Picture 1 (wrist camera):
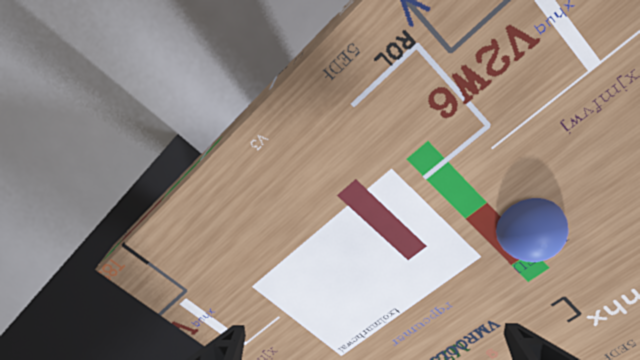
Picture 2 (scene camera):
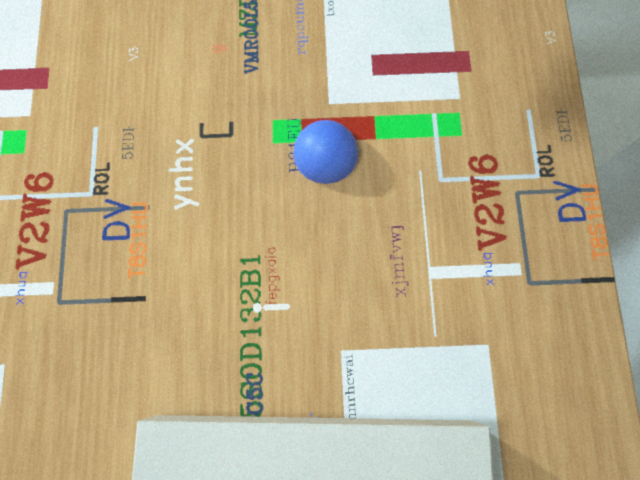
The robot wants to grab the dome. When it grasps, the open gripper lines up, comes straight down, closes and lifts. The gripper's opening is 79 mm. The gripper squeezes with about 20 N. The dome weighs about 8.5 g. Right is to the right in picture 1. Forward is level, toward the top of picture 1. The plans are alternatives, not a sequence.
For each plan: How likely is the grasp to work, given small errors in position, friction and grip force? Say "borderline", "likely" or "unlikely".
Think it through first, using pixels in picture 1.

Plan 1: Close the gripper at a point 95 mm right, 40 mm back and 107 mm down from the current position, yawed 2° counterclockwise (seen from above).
Open fingertips: (456, 251) and (604, 245)
Their height above the table: 13 mm
Way in: clear.
The fingers overlap it by 6 mm from their tips.
They meet a corner or a slope.
That's too steep for friction to hold.
Answer: unlikely

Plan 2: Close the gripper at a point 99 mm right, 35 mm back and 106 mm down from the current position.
Open fingertips: (465, 242) and (615, 240)
Their height above the table: 14 mm
Way in: clear.
The fingers overlap it by 5 mm from their tips.
They meet a corner or a slope.
That's too steep for friction to hold.
Answer: unlikely
